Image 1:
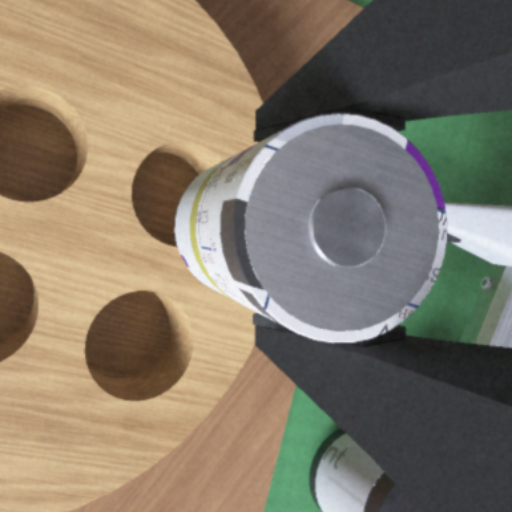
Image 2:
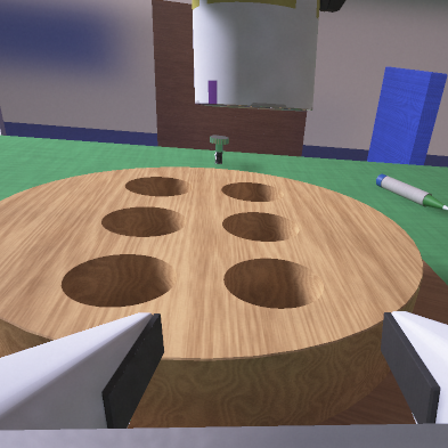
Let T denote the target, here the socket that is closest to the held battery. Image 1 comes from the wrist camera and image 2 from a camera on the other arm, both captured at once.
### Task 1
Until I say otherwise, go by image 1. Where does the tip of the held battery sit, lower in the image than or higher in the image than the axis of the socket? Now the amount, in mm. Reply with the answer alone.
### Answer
Lower, 10.7 mm
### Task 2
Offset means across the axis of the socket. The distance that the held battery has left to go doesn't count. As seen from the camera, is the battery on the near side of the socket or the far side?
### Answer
near
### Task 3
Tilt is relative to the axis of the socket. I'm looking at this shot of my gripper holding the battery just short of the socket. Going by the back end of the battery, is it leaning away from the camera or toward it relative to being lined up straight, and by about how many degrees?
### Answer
Toward the camera, 8°
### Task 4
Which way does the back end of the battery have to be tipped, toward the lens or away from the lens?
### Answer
Away from the lens
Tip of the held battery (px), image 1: (242, 227)
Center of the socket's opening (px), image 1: (184, 194)
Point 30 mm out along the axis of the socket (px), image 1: (213, 189)
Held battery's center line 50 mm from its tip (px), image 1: (317, 227)
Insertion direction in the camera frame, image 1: [-0.35, 0.02, 0.94]
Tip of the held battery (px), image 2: (254, 108)
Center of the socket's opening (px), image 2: (274, 280)
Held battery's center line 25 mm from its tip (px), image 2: (256, 5)
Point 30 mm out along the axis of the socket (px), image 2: (282, 200)
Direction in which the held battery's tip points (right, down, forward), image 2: [-0.05, 0.93, 0.36]
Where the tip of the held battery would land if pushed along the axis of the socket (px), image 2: (243, 281)
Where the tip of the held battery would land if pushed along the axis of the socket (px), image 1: (178, 227)
